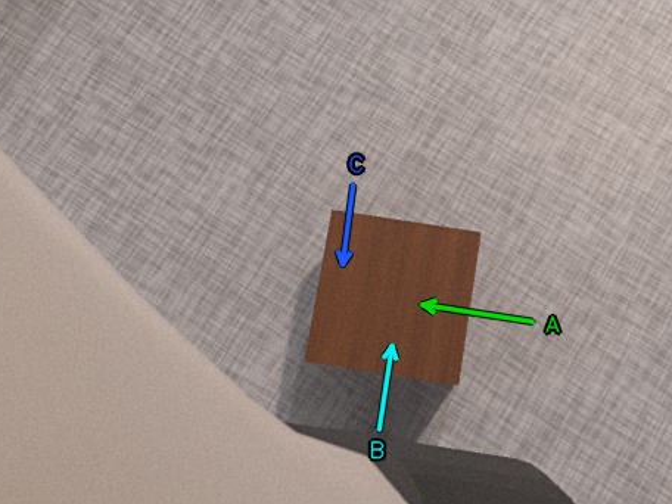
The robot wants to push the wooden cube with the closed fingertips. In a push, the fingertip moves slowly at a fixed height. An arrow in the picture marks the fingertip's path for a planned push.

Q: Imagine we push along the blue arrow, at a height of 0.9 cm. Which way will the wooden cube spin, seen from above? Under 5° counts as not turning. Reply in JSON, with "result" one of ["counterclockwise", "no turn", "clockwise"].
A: {"result": "counterclockwise"}

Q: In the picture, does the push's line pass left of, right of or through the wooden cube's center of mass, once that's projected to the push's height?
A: Left of it
